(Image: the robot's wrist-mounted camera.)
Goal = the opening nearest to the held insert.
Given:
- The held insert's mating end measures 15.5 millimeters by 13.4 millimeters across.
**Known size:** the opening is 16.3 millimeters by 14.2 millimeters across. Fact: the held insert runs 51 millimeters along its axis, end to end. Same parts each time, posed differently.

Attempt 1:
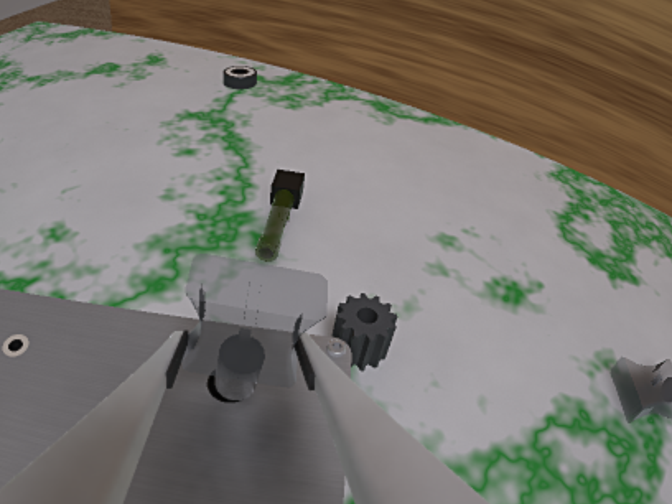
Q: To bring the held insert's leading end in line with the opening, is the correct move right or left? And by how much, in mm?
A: left, 1.7 mm
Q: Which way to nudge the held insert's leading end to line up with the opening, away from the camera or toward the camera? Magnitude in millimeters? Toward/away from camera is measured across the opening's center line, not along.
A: away, 1.4 mm
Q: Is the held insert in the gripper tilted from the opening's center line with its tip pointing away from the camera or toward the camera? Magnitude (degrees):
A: away, 8°
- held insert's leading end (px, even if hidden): [235, 382]
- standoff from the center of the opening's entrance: 2.6 mm

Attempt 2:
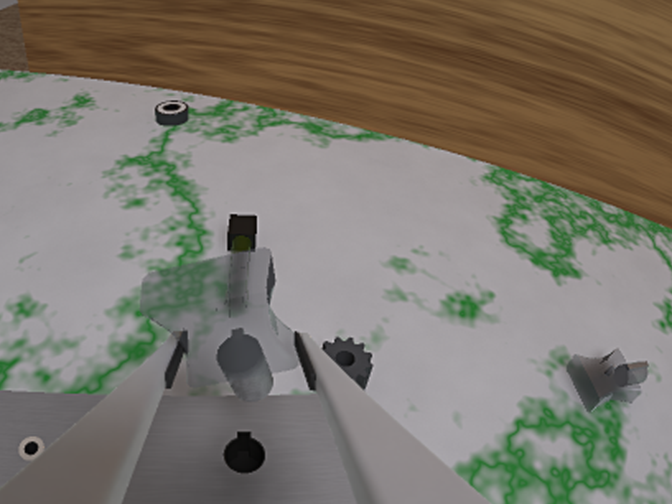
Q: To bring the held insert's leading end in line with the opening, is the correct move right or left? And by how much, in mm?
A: left, 2.1 mm
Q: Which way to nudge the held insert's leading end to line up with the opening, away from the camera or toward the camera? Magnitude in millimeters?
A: toward, 9.5 mm
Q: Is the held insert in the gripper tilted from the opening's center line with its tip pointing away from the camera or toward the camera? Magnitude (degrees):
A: away, 5°
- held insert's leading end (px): [253, 384]
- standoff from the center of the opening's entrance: 31.5 mm
